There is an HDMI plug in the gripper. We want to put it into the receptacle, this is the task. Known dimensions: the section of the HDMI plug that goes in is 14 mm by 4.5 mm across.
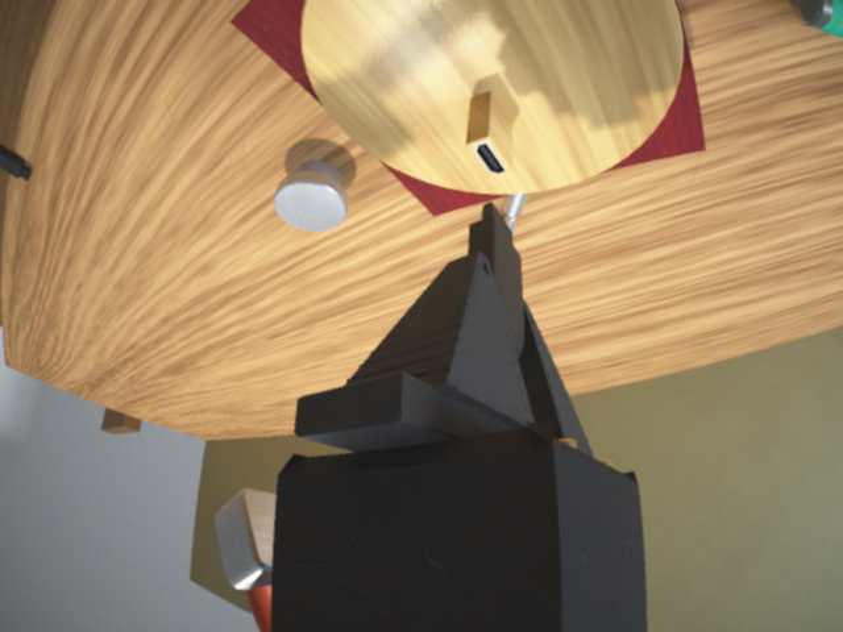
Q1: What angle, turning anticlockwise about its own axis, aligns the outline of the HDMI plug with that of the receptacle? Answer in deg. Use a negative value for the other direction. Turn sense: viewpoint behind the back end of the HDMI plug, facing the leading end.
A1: -1
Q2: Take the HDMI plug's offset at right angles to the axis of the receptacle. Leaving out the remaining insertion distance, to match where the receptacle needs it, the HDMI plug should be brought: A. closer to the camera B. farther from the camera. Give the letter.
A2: A
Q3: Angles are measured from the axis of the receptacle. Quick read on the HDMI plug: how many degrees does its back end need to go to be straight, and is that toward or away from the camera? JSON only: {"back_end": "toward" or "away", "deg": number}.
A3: {"back_end": "away", "deg": 10}
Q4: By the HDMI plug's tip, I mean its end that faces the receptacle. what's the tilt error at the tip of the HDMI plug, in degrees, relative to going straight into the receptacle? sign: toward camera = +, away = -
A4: -10°
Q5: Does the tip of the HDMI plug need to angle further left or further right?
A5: Further right
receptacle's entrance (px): (489, 159)
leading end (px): (495, 219)
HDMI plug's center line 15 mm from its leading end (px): (496, 256)
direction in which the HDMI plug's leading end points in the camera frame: [0.11, -0.83, 0.55]
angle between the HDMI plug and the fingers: 8°
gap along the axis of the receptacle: 23.6 mm
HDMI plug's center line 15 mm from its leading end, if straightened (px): (493, 261)
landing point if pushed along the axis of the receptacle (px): (498, 163)
